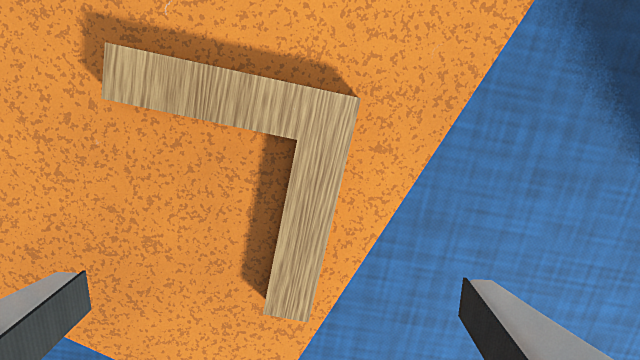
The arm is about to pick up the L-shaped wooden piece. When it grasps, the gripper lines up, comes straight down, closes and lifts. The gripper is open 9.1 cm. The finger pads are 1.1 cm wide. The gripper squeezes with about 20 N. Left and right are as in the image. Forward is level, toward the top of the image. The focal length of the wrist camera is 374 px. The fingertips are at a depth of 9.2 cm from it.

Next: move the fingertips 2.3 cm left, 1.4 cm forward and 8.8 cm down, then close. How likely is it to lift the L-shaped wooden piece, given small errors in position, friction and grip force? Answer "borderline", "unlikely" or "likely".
borderline

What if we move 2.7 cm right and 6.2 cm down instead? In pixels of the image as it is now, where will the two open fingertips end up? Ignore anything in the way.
(247, 208) and (471, 212)

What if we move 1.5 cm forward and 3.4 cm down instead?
(145, 191) and (426, 197)

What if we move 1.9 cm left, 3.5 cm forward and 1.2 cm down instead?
(23, 141) and (381, 148)

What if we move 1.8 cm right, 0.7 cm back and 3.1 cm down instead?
(205, 259) and (479, 264)

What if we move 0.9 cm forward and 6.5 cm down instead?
(181, 184) and (404, 189)
